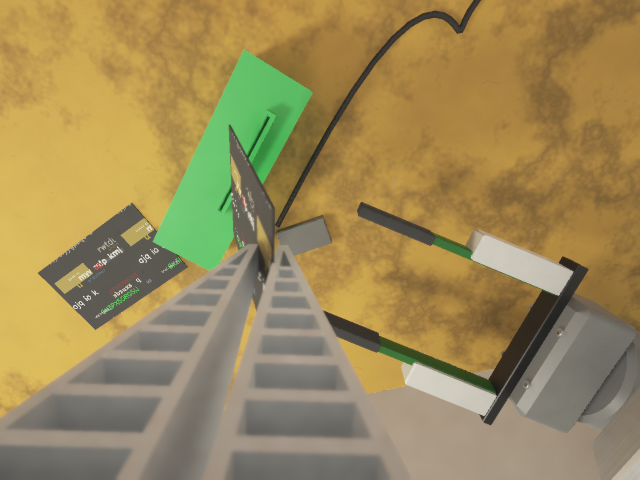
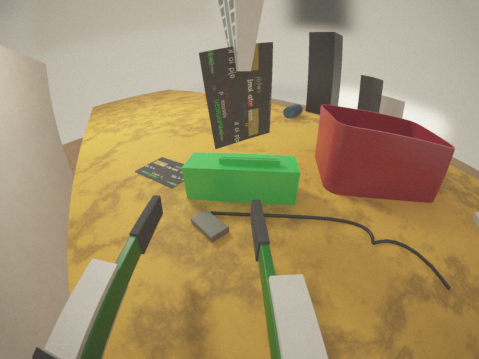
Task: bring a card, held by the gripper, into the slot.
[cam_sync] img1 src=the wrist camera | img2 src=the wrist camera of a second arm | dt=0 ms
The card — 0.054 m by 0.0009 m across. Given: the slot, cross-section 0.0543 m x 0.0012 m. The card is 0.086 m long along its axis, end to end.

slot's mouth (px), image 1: [243, 165]
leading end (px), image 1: [232, 182]
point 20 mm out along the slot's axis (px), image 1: [236, 173]
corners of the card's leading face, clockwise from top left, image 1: [228, 127], [230, 127], [235, 231], [233, 231]
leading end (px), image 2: [243, 140]
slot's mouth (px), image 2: [249, 158]
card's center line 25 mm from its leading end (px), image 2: [242, 117]
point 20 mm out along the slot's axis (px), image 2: [249, 138]
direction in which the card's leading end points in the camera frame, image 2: [0.05, 0.62, 0.78]
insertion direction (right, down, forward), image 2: [0.02, 0.86, 0.52]
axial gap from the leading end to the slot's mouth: 18 mm
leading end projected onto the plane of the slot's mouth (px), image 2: [243, 157]
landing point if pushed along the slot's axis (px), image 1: [238, 175]

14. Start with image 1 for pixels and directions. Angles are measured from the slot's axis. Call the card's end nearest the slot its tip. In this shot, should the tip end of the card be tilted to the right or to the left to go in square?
It should be tilted to the right.

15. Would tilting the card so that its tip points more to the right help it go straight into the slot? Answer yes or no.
yes

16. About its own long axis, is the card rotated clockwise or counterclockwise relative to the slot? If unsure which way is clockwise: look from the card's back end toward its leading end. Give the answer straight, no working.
counterclockwise

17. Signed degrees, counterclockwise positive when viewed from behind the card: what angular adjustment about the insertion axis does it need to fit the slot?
-28

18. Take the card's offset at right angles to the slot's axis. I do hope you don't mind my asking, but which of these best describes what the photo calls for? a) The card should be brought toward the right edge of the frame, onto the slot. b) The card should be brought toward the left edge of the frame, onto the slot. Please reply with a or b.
a

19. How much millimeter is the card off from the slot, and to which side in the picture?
3 mm to the left

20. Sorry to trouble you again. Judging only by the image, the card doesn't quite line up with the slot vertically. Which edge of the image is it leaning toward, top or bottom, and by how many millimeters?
Bottom, 5 mm

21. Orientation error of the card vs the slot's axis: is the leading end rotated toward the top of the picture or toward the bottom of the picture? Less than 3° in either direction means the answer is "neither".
up

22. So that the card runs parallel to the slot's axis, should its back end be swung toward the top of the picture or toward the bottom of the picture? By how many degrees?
10° up

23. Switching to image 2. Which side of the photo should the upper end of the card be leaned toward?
The right.

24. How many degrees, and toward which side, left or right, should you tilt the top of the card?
2 degrees, right
